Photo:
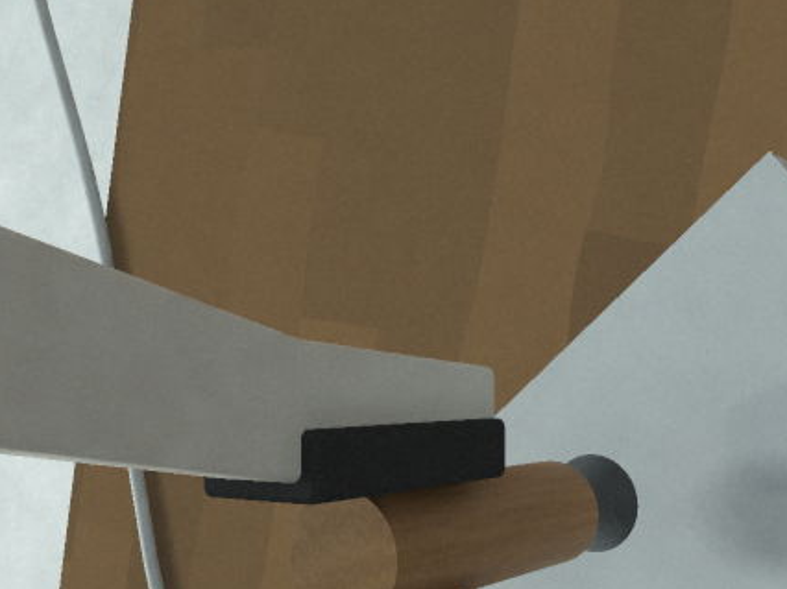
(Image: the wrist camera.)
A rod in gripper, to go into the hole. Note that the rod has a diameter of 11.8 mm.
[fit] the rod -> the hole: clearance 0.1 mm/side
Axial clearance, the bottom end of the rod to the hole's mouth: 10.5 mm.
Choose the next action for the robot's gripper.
It's lined up and straight, so push it straight in.

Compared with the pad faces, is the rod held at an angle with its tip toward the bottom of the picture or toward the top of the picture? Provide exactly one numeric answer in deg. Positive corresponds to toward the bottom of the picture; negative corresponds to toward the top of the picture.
0
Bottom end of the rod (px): (552, 511)
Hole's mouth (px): (592, 503)
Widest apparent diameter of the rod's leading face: 103 px
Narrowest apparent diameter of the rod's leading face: 89 px
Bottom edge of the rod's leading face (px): (563, 562)
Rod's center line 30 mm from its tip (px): (399, 544)
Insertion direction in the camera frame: [0.53, 0.00, 0.85]
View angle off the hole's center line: 27 deg
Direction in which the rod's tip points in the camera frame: [0.53, 0.00, 0.85]
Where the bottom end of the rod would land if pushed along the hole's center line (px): (592, 503)
